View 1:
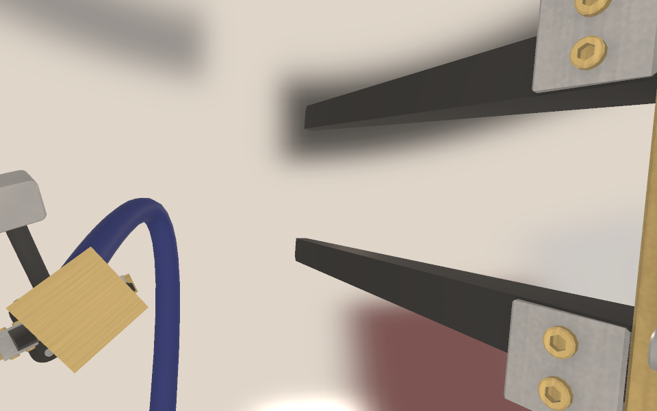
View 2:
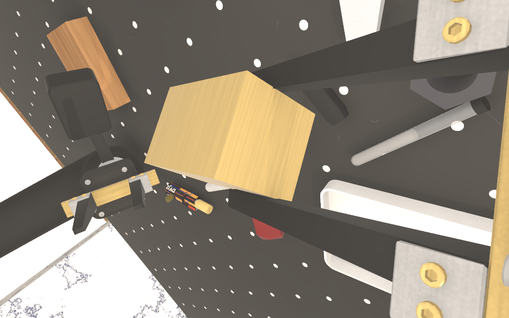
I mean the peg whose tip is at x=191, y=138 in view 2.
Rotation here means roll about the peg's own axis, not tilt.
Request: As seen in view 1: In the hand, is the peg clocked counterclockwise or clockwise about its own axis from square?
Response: Counterclockwise
